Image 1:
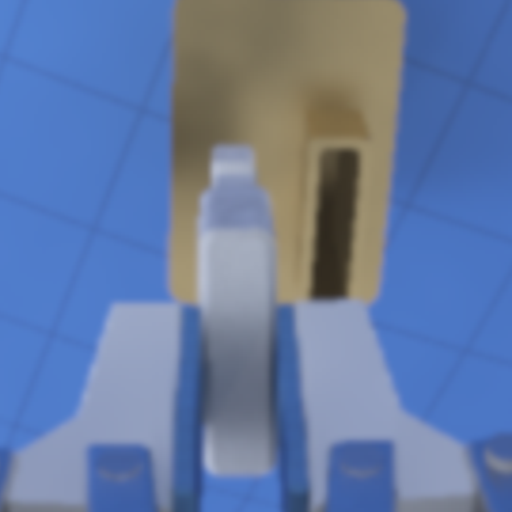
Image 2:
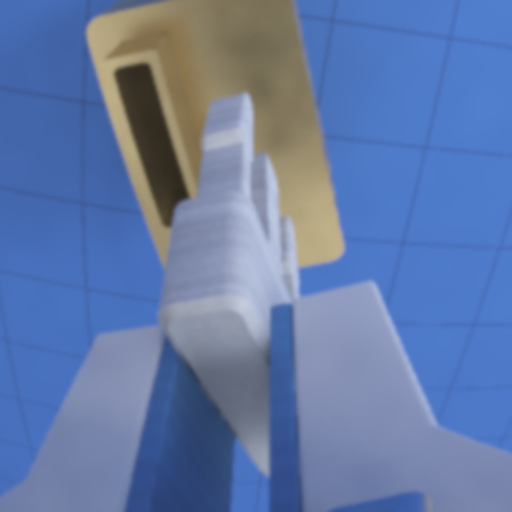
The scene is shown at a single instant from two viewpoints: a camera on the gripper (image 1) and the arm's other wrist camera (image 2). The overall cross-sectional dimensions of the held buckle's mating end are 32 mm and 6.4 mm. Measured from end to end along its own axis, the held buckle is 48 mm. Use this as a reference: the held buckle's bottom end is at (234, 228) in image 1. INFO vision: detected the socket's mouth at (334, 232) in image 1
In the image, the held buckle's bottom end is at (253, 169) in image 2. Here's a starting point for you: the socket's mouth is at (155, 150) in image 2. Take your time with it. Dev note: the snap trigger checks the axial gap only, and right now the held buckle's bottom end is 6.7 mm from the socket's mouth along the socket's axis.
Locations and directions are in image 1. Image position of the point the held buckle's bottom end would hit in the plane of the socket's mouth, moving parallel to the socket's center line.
(234, 210)
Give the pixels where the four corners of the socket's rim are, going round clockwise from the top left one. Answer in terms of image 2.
(111, 68), (149, 60), (198, 223), (163, 228)
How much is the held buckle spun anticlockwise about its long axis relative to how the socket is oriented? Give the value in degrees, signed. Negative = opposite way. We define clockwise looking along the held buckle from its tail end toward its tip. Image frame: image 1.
3
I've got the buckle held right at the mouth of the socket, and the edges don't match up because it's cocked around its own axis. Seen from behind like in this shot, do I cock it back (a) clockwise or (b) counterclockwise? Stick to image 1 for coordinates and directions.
a
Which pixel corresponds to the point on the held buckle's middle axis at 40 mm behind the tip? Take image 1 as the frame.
(238, 334)
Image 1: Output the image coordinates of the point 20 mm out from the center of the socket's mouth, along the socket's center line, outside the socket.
(345, 292)
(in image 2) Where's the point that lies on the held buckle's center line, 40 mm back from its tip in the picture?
(255, 356)
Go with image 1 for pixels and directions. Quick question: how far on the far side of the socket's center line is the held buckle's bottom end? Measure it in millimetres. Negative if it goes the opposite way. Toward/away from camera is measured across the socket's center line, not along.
-7
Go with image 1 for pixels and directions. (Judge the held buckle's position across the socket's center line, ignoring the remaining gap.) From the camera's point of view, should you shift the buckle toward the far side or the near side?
The far side
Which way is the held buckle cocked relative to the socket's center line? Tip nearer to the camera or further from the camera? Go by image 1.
further
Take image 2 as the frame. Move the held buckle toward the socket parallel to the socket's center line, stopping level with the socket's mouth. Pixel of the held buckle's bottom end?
(255, 153)
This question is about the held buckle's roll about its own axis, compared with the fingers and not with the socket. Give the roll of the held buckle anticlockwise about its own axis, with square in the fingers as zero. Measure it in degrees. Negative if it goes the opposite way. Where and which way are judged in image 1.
0
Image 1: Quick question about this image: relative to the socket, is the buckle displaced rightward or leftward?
It's displaced leftward.
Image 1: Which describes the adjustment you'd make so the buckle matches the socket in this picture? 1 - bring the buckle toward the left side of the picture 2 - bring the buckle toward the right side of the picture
2
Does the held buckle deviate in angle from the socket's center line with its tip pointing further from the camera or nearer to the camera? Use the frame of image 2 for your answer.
nearer
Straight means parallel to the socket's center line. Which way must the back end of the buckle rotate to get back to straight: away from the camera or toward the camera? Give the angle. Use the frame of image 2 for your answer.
Toward the camera, 7°
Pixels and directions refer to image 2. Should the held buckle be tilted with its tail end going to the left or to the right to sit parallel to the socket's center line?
left
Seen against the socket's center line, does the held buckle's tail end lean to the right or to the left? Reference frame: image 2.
right
